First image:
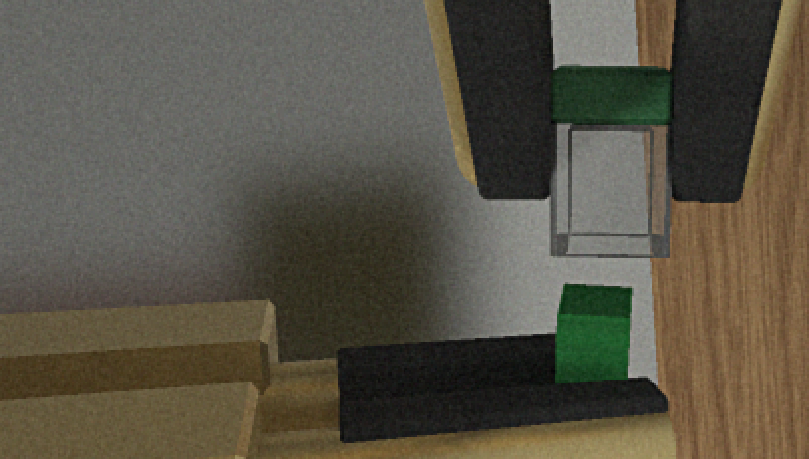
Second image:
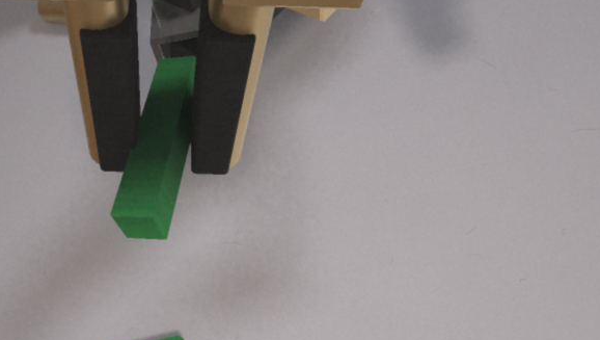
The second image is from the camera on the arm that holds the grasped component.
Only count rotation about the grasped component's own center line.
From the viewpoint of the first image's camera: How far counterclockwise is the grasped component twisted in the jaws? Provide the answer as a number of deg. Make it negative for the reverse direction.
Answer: -19
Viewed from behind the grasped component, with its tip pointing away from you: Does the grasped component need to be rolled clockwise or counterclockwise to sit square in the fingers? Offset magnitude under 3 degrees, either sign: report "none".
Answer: Clockwise
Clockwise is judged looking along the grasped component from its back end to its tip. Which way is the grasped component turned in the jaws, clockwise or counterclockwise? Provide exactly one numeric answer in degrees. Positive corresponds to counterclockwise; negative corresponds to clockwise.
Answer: 19
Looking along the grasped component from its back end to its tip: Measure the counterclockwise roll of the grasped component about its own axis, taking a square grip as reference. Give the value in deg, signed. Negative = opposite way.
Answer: 19
